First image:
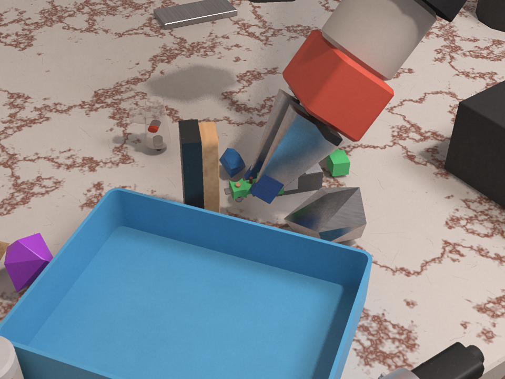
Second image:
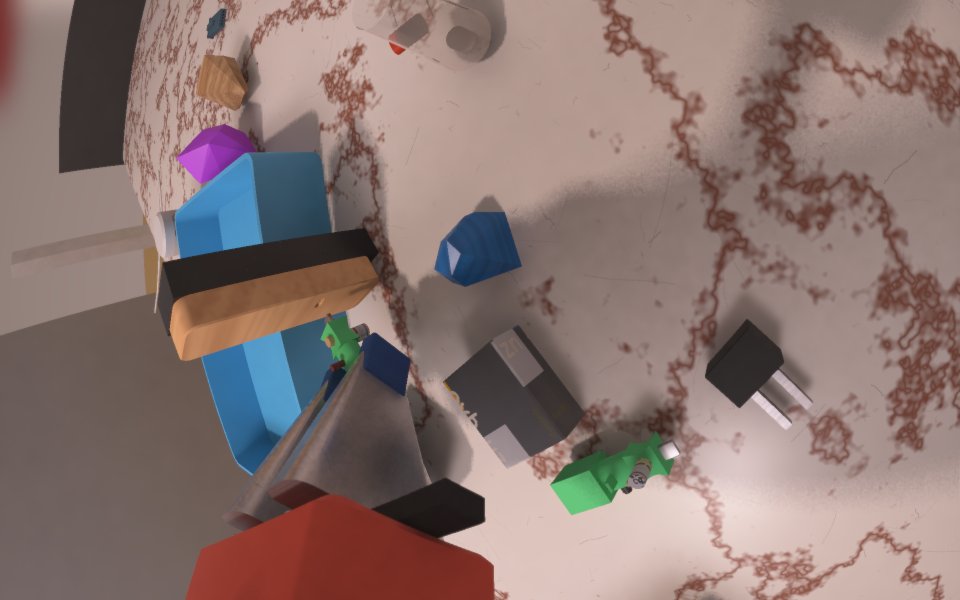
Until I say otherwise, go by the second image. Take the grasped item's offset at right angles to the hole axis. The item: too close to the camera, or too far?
Too far

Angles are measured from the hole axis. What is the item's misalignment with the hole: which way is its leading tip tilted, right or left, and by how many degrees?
Left, 4 degrees

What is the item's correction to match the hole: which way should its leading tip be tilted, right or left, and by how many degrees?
Right, 4 degrees

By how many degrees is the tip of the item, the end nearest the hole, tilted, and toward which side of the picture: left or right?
4° to the left

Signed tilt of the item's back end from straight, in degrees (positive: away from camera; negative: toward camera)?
-7°

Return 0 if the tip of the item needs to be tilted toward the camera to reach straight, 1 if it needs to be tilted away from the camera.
0
